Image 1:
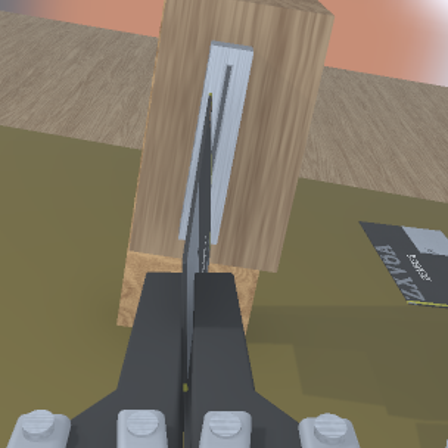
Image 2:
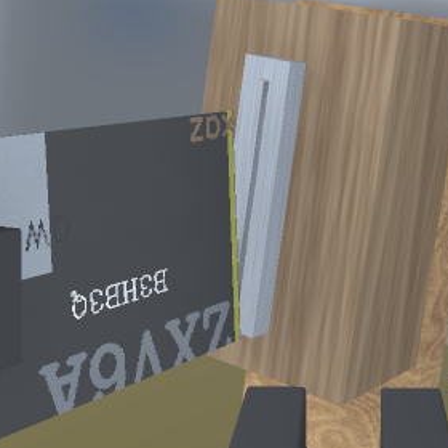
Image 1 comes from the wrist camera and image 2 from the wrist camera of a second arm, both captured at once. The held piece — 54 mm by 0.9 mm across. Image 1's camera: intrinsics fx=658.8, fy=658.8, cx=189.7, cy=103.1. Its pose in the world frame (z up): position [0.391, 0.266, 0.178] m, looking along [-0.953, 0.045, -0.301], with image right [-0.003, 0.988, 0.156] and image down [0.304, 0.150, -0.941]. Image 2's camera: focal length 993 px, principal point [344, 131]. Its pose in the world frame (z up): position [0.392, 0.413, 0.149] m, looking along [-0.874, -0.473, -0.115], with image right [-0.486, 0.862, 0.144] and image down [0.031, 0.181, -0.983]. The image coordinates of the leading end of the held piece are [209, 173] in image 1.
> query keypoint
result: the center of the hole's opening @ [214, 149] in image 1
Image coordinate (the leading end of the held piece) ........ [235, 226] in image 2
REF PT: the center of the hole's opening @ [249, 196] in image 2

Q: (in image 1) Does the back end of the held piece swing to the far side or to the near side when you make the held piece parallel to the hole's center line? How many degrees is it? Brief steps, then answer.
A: Tip at [209, 173]
50 mm back along its center line: [198, 269]
If it were straight, that would be at [212, 258]
The difference has a component of 11.3 px to the far side
At about 3.66 px/mm, that's 11.3 / 3.66 = 3.1 mm
Its back end leans asin(3.1 / 50) = 4° that way, so its tip points to the near side
=> Near side, 4°
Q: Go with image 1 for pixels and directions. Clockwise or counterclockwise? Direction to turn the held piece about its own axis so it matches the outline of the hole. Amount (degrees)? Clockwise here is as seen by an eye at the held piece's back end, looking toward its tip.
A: Clockwise, 9°
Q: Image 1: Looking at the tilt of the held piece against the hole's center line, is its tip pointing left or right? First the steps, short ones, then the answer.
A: Tip at [209, 173]
50 mm back along its center line: [198, 269]
If it were straight, that would be at [212, 258]
The difference has a component of 14.2 px left
At about 4.16 px/mm, that's 14.2 / 4.16 = 3.4 mm
Its back end leans asin(3.4 / 50) = 4° that way, so its tip points right
=> Right
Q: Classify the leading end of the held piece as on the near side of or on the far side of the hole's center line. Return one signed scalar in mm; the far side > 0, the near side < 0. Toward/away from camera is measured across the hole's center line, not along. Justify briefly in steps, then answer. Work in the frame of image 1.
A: Image 1: tip at [209, 173], hole at [214, 149]
Image 2: tip at [235, 226], hole at [249, 196]
Let g be the gap along the axis, d the offset away from image 1's camera, and s the offset to the right in image 1
s ≈ -1.7 mm
In image 1 it looks 7.4 mm out along the axis: 0.37 g + 0.93 d + 0.01 s = 7.4
In image 2 it looks 4.1 mm out along the axis: 0.58 g + 0.11 d - 0.8 s = 4.1
Solving: g = 3.5 mm, d = 6.6 mm
=> 6.6
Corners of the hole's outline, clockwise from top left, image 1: [226, 69], [231, 69], [202, 224], [198, 223]
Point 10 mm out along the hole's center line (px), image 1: [214, 162]
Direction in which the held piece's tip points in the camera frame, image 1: [0.08, -0.36, 0.93]
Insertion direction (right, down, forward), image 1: [0.02, -0.30, 0.95]
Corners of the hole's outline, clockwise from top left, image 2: [261, 85], [266, 86], [237, 305], [232, 303]
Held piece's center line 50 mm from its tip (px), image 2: [68, 270]
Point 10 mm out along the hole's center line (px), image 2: [223, 200]
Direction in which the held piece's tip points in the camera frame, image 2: [0.55, -0.09, 0.83]
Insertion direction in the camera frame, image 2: [0.50, -0.03, 0.87]
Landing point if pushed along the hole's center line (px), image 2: [244, 224]
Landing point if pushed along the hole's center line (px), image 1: [209, 169]
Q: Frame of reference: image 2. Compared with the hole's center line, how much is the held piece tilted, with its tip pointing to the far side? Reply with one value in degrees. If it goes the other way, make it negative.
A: -4
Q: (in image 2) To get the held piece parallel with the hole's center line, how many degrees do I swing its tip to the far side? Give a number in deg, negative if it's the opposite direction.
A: 4
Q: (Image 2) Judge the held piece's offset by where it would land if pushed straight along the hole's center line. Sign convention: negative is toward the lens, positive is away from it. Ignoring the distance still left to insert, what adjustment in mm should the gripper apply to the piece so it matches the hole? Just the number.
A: -2.7
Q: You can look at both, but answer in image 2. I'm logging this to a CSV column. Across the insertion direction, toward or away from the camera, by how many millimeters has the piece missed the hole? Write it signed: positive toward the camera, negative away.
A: -2.7
